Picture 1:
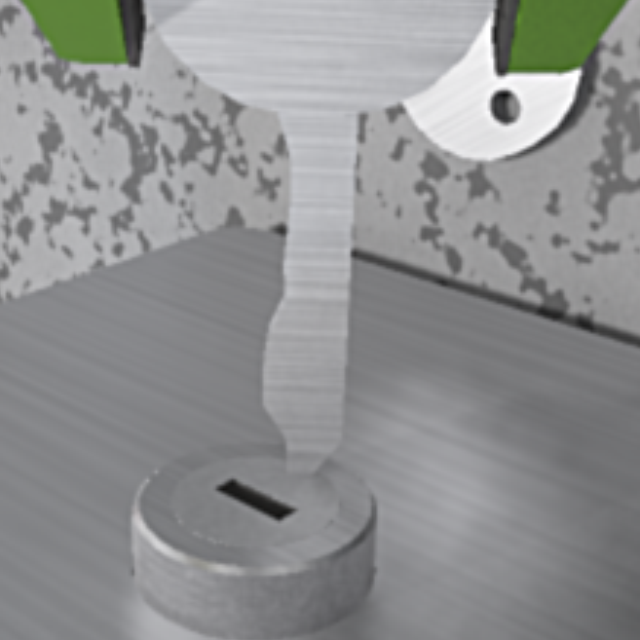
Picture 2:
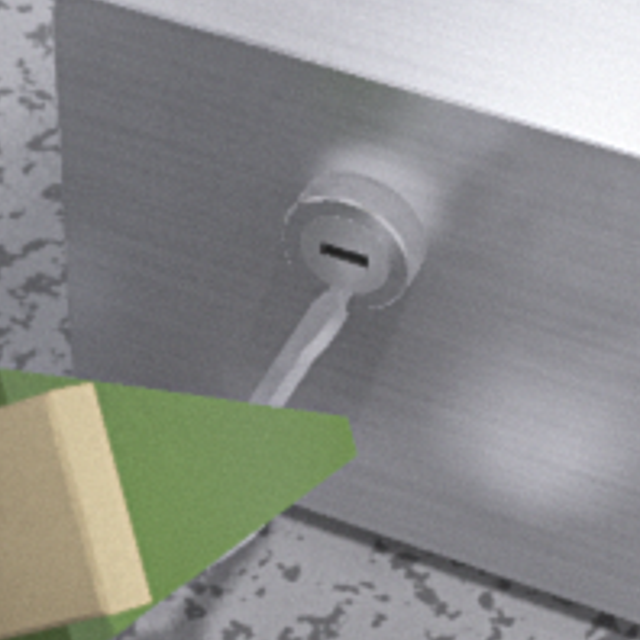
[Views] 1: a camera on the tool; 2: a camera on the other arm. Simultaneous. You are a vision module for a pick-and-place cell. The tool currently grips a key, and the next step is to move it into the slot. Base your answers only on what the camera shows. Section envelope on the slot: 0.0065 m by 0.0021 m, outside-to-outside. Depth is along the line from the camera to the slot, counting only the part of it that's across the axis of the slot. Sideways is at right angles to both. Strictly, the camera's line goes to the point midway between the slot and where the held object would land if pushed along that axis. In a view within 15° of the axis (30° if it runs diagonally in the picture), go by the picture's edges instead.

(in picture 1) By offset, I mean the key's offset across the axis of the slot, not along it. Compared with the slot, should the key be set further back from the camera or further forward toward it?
Further forward
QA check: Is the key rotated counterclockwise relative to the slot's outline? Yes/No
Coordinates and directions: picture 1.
Yes
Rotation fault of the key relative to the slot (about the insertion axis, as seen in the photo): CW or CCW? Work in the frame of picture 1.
CCW
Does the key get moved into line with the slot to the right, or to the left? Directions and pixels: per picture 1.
left
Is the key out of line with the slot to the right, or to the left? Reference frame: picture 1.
right
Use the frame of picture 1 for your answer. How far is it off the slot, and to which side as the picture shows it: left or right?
3 mm to the right
